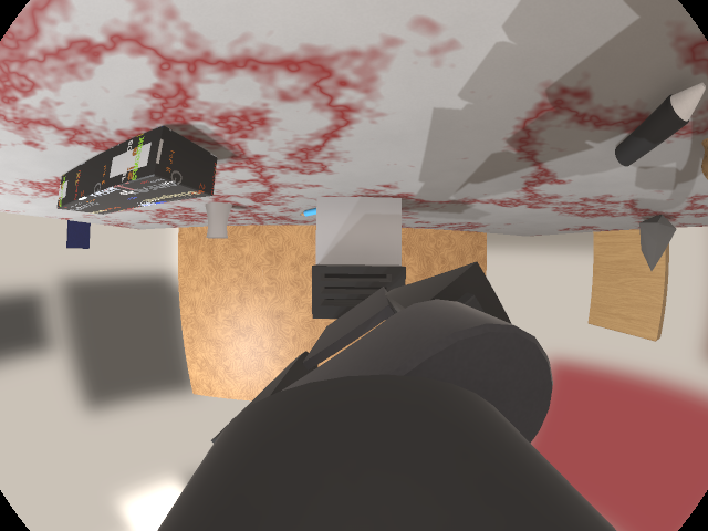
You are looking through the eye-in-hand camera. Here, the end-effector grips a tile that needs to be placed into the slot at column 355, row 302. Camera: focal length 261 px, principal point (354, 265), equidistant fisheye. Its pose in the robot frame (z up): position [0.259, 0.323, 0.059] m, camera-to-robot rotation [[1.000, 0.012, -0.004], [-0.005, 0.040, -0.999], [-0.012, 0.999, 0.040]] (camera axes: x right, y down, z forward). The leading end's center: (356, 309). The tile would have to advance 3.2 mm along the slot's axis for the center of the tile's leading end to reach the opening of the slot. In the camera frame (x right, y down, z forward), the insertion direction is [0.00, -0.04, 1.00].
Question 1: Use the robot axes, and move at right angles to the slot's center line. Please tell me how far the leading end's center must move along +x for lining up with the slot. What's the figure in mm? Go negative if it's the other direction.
-1

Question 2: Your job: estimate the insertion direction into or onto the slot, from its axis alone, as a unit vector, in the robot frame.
[0.00, -1.00, 0.00]

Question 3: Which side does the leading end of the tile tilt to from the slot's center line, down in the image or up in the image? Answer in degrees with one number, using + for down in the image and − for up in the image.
0

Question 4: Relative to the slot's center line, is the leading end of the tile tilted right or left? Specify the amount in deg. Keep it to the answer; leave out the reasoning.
4° right

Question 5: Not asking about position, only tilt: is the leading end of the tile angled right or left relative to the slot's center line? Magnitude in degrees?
4° right

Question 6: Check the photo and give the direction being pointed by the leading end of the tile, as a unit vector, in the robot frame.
[0.07, -1.00, 0.00]

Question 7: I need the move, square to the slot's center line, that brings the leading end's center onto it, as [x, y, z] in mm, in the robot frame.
[-0.9, 0.0, -5.2]

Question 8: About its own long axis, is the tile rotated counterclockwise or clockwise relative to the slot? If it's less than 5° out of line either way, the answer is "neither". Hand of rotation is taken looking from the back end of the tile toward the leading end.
counterclockwise

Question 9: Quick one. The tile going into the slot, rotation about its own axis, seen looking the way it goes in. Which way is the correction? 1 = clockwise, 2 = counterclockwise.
1

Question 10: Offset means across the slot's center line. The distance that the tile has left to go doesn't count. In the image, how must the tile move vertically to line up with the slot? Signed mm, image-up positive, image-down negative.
+5 mm

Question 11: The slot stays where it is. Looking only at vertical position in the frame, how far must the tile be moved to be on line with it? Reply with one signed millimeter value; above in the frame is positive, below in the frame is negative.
+5 mm

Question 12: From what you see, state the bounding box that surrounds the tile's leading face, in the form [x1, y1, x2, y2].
[326, 286, 387, 331]

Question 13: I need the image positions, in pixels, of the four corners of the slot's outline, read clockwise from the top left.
(320, 298), (390, 299), (390, 306), (320, 305)

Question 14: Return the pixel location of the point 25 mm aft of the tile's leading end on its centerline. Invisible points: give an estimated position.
(354, 316)

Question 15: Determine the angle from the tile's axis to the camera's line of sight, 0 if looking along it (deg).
13

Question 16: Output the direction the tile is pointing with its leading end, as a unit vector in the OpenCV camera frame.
[0.08, -0.04, 1.00]

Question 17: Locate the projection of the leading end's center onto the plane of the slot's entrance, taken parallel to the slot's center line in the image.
(356, 308)
